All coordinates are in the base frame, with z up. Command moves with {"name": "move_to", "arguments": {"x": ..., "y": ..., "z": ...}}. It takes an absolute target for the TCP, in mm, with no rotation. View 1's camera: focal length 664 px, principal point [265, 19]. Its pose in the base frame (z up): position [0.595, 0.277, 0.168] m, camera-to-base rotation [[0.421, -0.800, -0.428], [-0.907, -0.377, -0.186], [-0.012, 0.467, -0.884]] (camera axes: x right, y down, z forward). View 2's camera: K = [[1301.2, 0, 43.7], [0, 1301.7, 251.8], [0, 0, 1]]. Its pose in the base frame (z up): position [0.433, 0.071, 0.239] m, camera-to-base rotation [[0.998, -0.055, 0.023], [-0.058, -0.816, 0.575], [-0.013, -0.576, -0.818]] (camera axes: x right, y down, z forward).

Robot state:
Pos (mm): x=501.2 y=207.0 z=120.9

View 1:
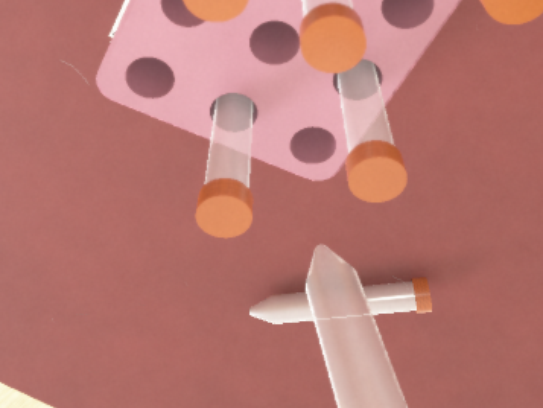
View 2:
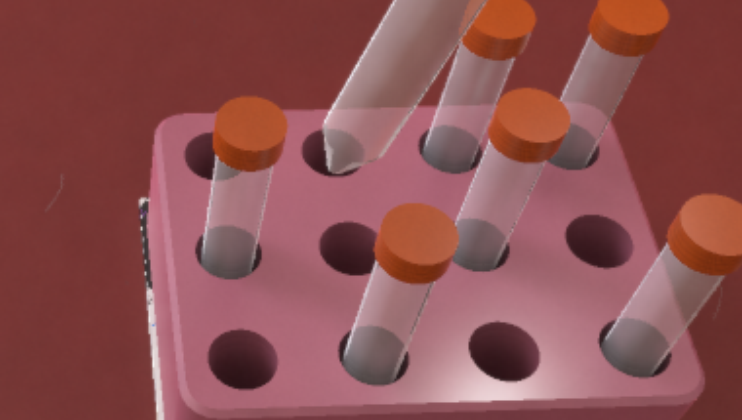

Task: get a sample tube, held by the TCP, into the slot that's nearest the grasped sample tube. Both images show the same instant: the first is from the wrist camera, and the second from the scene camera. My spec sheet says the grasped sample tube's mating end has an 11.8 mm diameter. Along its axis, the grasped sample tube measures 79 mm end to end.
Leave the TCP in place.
{"name": "move_to", "arguments": {"x": 501.2, "y": 207.0, "z": 120.9}}
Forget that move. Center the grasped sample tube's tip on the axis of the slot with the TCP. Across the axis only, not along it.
{"name": "move_to", "arguments": {"x": 489.5, "y": 200.1, "z": 120.9}}
